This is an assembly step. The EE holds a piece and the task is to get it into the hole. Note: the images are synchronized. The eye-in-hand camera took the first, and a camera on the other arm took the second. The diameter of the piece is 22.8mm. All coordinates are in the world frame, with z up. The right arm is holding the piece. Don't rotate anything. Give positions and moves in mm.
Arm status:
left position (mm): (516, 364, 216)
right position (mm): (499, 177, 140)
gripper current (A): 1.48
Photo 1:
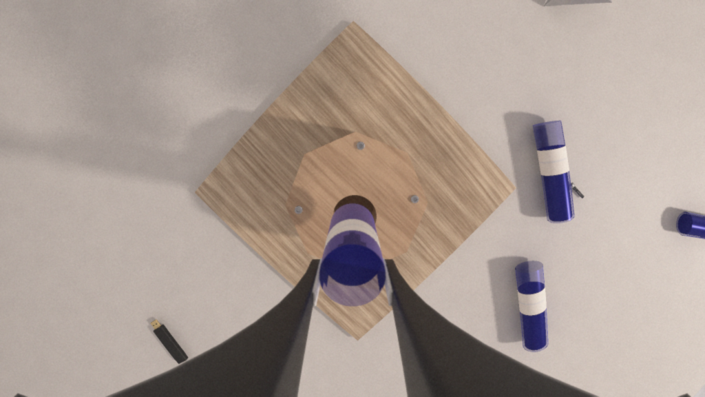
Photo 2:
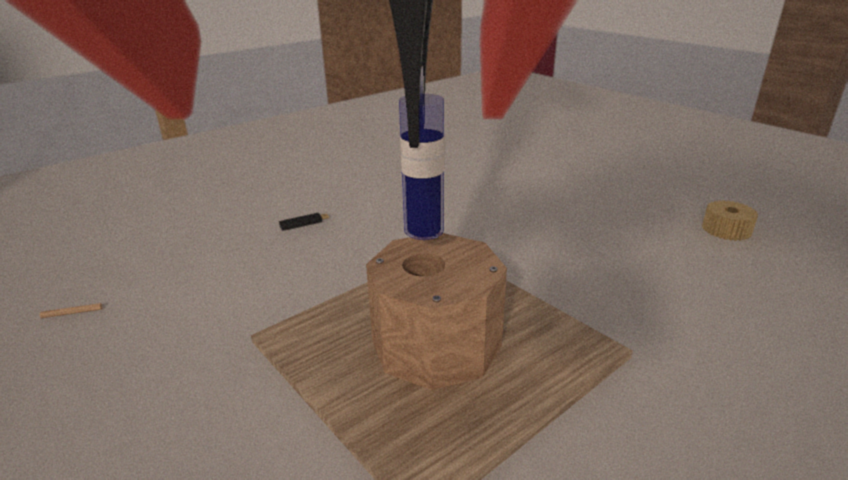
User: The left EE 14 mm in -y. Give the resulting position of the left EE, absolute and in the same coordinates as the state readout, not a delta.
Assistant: (516, 350, 216)
